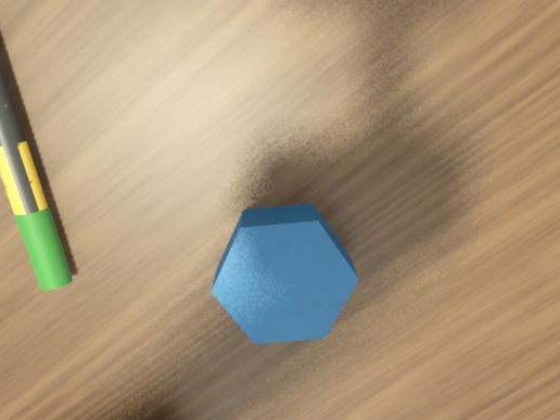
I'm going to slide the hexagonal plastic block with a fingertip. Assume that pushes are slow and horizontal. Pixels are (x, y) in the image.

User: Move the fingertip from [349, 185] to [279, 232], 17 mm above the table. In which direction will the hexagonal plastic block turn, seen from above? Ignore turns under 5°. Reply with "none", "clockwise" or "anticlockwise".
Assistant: anticlockwise
